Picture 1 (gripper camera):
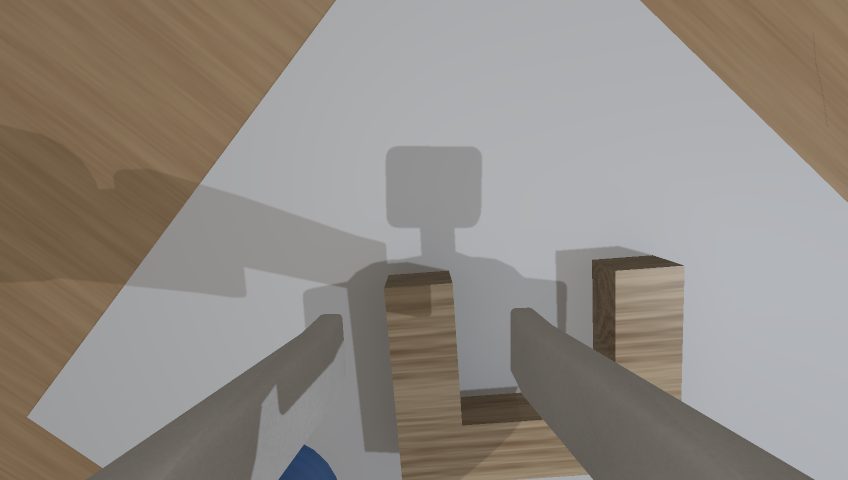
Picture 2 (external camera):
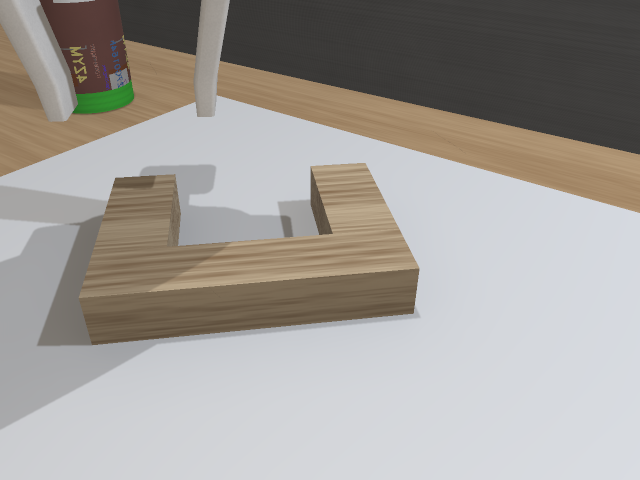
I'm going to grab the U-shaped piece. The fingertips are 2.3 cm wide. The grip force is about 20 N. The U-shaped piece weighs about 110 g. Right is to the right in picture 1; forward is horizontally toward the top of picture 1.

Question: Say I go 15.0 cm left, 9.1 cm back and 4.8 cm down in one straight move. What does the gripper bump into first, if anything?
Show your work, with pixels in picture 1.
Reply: Path of the gripper's tip: (427, 343) to (119, 479)
Height above the table: 6.2 cm to 1.4 cm
Nothing is in the way.
Answer: Nothing
